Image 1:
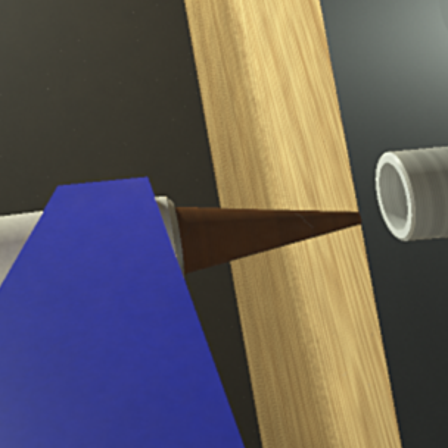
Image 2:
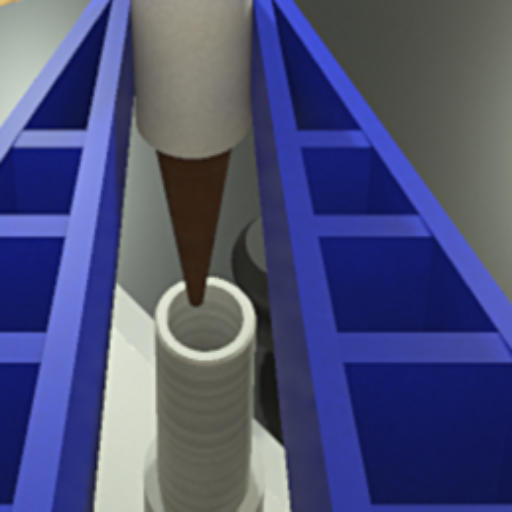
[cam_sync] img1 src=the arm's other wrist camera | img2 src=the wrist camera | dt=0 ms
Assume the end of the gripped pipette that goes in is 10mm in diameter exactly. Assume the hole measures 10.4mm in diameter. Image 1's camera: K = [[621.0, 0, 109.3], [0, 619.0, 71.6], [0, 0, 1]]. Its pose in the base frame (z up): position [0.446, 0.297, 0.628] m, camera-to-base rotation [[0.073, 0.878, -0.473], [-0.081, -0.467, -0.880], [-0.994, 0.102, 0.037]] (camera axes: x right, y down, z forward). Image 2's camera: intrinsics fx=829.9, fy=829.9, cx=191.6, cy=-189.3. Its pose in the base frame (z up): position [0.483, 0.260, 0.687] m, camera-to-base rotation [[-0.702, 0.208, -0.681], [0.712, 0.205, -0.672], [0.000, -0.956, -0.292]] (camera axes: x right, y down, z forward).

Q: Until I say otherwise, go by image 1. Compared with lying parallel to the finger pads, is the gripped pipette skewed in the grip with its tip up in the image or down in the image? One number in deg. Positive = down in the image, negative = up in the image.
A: -1
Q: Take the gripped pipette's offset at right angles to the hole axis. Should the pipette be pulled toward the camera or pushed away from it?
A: pushed
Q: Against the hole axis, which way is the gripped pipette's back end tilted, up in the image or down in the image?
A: Down
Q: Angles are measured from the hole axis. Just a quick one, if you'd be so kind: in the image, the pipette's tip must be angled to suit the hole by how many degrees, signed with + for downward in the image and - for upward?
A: +2°
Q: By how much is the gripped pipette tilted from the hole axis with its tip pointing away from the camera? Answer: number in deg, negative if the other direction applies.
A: 1
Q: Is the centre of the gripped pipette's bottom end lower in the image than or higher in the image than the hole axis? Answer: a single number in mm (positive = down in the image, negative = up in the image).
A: 3
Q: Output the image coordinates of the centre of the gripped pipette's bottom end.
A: (358, 218)
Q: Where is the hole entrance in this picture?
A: (392, 196)
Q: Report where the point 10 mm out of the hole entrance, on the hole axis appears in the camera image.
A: (327, 202)
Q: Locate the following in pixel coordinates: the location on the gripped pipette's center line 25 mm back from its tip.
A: (193, 238)
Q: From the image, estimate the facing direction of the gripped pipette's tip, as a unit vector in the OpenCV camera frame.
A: [0.99, -0.13, -0.01]
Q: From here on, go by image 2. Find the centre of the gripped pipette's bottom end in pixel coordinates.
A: (196, 300)
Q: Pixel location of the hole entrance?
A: (204, 316)
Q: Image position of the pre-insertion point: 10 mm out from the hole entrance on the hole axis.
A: (205, 256)
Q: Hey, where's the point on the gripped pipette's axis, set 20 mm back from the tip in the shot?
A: (194, 173)
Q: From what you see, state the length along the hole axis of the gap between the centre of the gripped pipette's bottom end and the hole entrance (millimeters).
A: 6
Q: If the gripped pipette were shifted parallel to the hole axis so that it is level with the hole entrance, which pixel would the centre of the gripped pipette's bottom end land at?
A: (195, 339)
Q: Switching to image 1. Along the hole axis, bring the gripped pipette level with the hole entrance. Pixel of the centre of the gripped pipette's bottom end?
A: (402, 214)
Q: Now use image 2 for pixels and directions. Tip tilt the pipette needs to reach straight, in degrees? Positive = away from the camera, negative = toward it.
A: -2°
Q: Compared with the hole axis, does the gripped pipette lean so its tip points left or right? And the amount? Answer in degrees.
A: 1° right
